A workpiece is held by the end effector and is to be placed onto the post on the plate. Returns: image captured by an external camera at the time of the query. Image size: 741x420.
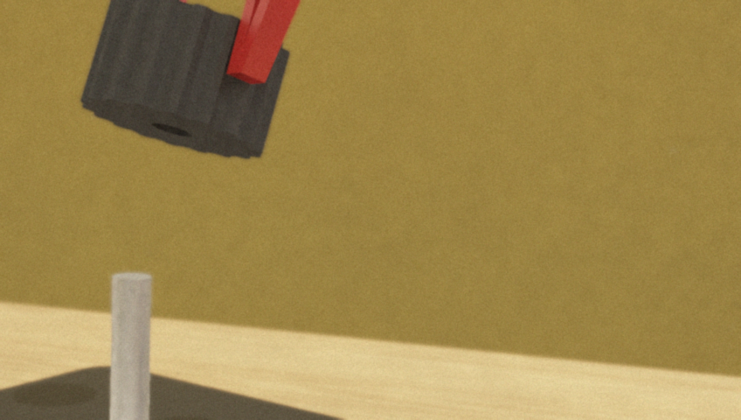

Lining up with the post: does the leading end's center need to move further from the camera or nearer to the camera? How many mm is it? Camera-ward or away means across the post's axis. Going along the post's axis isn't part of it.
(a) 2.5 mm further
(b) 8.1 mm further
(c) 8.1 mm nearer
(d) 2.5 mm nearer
b
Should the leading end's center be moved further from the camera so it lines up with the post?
yes
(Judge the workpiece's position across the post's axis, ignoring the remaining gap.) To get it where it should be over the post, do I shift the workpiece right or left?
left
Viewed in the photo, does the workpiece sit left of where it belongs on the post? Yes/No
No
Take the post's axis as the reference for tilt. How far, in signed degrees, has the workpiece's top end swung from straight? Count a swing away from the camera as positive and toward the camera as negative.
+14°
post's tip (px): (131, 276)
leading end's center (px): (172, 130)
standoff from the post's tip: 28.2 mm
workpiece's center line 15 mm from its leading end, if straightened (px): (173, 45)
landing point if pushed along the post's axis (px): (169, 284)
